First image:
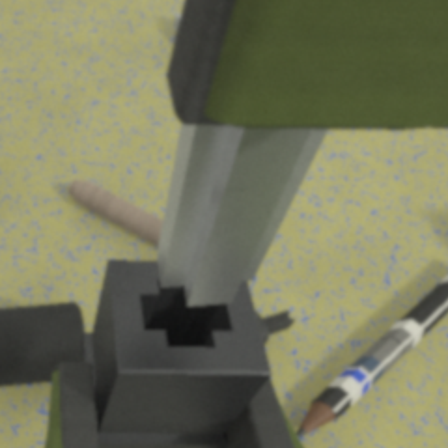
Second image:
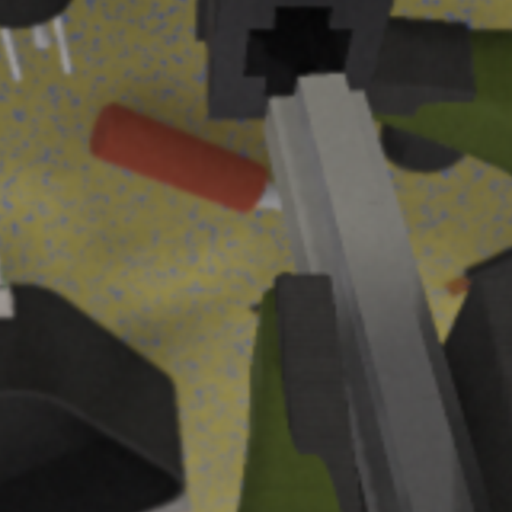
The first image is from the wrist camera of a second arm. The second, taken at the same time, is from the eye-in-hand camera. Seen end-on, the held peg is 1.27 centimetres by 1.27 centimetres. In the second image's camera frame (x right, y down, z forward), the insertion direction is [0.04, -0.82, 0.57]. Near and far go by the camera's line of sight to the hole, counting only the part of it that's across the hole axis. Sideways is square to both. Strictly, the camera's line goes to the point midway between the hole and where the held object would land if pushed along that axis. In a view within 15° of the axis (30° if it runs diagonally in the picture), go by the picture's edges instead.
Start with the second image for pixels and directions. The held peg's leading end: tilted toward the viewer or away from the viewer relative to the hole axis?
toward

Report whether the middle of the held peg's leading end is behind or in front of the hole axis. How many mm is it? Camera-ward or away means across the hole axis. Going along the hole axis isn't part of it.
behind, 1 mm

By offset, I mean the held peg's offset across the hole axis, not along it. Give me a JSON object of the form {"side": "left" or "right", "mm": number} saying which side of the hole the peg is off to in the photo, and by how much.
{"side": "right", "mm": 1}

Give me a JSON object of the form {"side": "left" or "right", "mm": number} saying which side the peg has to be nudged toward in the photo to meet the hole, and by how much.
{"side": "left", "mm": 1}
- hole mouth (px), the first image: (185, 311)
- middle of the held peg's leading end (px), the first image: (203, 266)
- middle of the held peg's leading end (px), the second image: (312, 110)
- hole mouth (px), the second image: (296, 53)
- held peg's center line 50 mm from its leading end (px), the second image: (403, 449)
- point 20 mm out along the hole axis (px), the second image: (308, 146)
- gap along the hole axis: 11 mm
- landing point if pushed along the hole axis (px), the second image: (305, 59)
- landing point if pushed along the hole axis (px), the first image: (180, 318)
